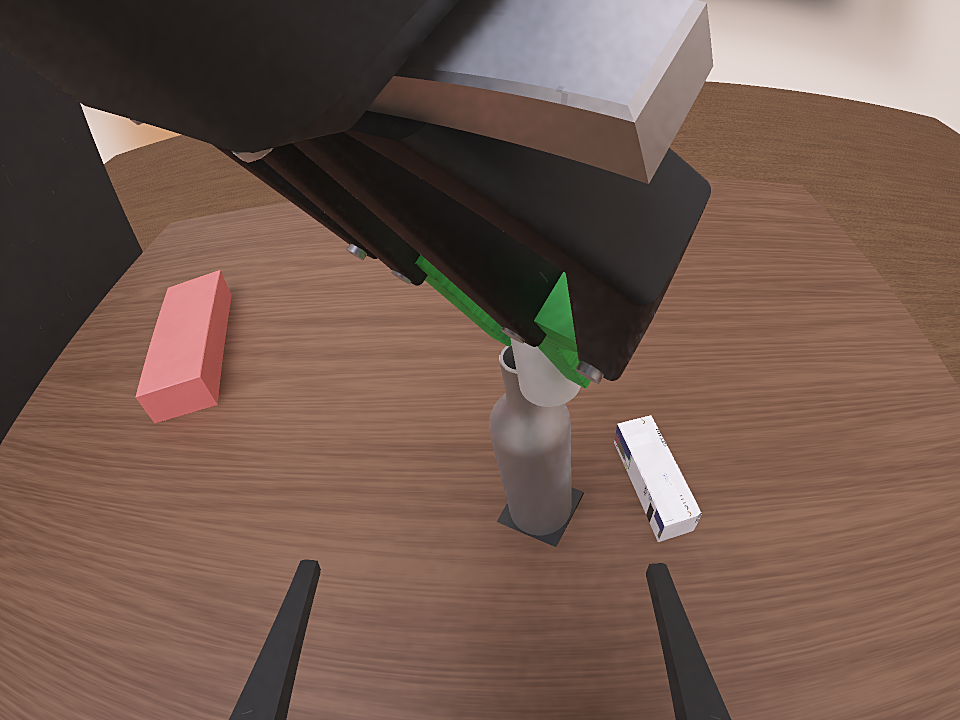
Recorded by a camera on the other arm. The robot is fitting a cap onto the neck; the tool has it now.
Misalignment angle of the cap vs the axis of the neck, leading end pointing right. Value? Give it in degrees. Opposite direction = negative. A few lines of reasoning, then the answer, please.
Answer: Leading end at (550, 382)
10 mm back along its center line: (547, 358)
If it were straight, that would be at (548, 359)
The difference has a component of 0.9 px left
At about 3.73 px/mm, that's 0.9 / 3.73 = 0.2 mm
Its tail end leans asin(0.2 / 10) = 1° that way, so its leading end points right
=> +1

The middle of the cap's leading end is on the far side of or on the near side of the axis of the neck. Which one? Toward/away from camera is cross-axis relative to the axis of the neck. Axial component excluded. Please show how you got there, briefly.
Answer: Leading end at (550, 382), neck at (520, 356)
Gap along the axis ≈ 1.7 mm
Pushed straight on, it lands at (550, 385)
Its miss has a component of 32.9 px to the near side
Scale that way ≈ 2.65 px/mm
Offset = 32.9 / 2.65 = 12.4 mm
=> Near side

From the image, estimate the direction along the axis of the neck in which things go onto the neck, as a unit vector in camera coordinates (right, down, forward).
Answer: [0.15, 0.64, 0.75]

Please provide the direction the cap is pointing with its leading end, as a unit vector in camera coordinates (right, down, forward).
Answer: [0.17, 0.66, 0.73]

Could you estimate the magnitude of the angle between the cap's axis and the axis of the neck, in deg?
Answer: 2°
